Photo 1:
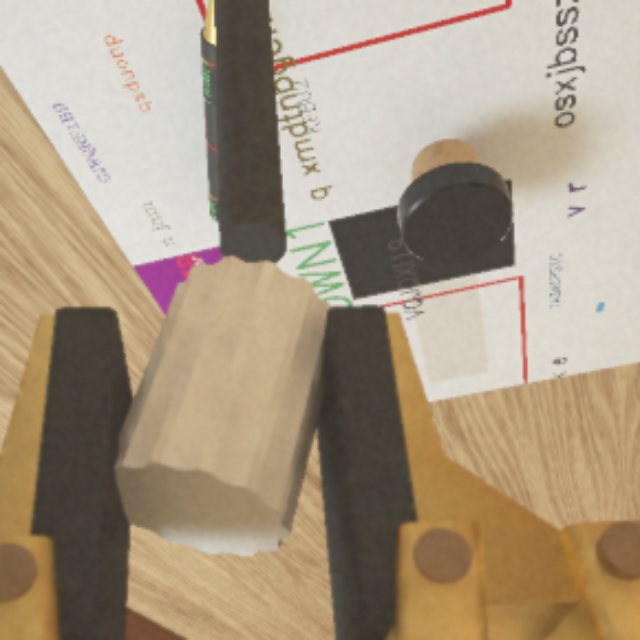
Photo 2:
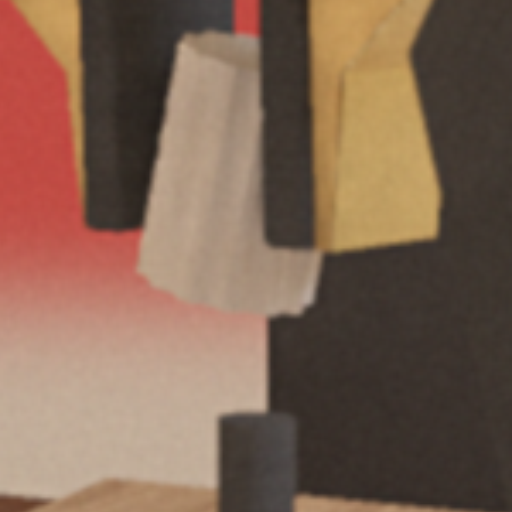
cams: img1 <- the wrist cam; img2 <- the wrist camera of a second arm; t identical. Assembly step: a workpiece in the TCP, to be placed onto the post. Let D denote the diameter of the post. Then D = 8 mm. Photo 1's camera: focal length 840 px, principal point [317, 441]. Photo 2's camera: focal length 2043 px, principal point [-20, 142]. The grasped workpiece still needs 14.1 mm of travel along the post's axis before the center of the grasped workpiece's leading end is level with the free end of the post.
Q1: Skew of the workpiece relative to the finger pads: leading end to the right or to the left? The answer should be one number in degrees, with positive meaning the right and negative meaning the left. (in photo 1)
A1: 16
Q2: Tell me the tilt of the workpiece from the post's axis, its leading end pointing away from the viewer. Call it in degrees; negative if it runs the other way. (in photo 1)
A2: 1
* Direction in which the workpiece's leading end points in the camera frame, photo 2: [-0.16, 0.95, 0.26]
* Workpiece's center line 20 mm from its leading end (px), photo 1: [206, 480]
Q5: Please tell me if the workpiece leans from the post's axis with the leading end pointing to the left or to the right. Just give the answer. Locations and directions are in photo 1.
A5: Right
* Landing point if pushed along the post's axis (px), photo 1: [252, 218]
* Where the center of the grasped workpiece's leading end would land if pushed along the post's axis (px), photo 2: [224, 423]
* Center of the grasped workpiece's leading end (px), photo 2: [223, 283]
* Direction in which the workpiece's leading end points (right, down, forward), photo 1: [0.20, -0.84, 0.51]
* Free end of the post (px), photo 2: [255, 418]
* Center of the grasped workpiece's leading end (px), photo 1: [257, 316]
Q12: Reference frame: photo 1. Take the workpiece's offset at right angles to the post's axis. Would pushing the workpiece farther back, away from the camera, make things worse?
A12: No
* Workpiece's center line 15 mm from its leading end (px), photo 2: [253, 140]
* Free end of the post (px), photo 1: [253, 247]
